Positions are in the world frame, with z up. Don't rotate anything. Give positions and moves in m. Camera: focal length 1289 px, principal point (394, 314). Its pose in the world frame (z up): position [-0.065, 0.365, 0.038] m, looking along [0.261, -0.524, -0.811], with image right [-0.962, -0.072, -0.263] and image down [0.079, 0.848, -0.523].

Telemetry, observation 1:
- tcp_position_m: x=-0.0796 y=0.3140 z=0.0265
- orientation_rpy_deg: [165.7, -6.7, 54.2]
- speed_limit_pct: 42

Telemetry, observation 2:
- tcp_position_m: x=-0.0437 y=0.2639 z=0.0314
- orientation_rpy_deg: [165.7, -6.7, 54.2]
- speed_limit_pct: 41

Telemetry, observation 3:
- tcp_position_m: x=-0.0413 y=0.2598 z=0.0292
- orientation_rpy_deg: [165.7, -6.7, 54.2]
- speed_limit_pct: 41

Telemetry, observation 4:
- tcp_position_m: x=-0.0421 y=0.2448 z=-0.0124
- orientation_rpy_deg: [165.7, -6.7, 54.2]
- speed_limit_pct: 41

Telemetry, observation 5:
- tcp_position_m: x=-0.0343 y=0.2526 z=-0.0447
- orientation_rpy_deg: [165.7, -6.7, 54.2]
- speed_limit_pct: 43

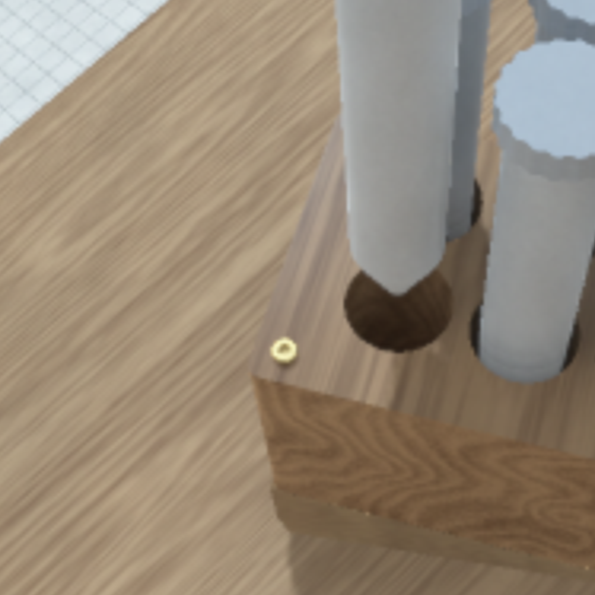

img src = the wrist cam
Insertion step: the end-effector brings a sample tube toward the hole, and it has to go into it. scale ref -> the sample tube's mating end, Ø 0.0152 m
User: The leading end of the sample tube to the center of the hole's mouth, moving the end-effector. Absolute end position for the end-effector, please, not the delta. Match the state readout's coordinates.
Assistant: x=-0.0326 y=0.2519 z=-0.0515
